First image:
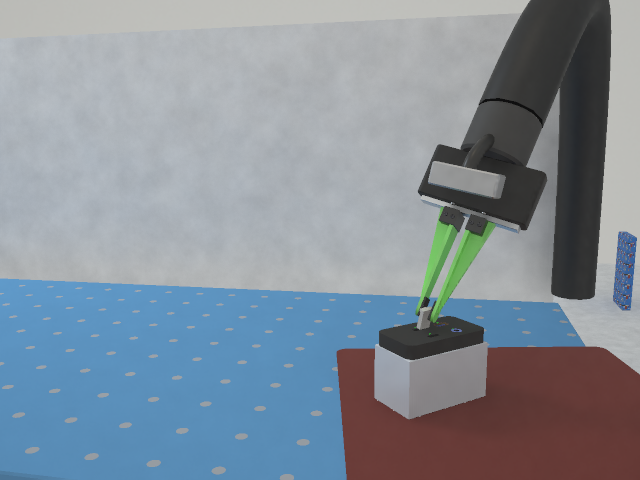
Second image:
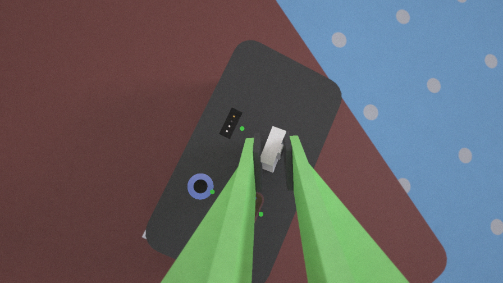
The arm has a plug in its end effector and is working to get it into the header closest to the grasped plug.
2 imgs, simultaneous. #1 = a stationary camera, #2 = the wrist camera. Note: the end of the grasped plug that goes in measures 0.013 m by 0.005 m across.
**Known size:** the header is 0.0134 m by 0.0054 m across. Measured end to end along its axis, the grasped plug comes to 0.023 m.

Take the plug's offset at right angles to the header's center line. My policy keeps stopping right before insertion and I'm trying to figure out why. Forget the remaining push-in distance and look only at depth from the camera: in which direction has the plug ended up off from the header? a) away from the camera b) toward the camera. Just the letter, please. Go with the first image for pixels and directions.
a
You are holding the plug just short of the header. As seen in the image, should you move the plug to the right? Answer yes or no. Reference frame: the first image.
No
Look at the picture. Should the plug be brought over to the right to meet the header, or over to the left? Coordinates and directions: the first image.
left
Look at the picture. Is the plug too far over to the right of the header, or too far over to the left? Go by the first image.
right
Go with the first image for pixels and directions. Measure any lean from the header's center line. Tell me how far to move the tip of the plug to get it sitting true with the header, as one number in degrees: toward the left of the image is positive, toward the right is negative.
-10°
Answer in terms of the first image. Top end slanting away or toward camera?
toward
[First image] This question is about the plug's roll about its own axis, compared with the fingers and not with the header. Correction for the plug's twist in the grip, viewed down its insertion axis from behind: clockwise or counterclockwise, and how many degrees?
Counterclockwise 24°
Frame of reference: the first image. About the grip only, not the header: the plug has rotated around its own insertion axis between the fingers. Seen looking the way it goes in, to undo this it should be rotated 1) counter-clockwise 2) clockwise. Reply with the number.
1
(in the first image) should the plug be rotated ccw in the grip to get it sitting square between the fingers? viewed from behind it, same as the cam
yes
